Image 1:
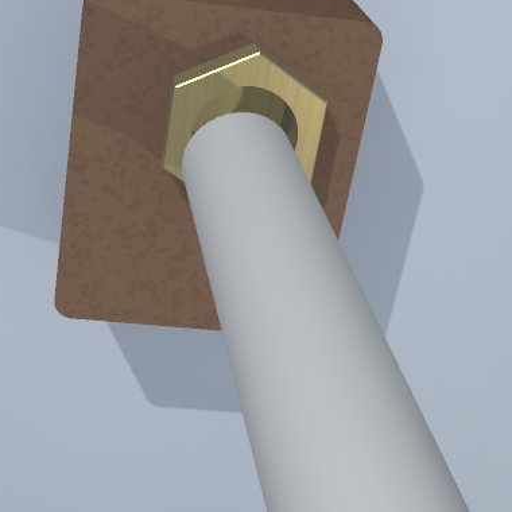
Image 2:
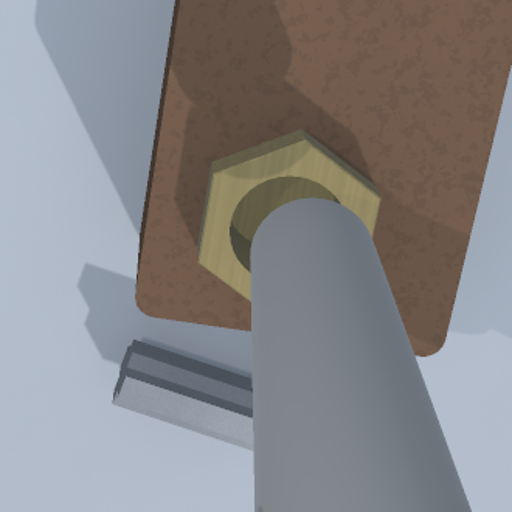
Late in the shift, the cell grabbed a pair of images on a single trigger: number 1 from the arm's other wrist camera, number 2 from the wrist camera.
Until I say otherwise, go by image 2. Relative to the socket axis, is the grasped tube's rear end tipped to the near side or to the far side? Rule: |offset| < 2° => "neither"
near side
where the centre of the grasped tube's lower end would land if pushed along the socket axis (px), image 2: (304, 230)
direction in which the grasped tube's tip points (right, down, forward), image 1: [-0.11, -0.46, 0.88]
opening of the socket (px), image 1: (244, 136)
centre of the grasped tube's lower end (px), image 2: (312, 257)
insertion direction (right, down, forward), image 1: [-0.05, -0.39, 0.92]
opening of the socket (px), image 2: (288, 231)
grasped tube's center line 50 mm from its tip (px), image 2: (330, 356)

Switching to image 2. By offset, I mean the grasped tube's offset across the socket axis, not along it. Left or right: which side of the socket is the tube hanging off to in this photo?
right
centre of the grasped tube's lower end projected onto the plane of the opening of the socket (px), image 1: (230, 138)
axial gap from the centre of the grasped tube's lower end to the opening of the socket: 15.0 mm
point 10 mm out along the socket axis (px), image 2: (293, 249)
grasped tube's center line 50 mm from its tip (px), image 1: (284, 290)
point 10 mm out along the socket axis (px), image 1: (249, 152)

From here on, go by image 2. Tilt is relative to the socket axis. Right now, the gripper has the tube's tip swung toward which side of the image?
Right

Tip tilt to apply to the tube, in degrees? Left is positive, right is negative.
+2°
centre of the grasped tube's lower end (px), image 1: (237, 163)
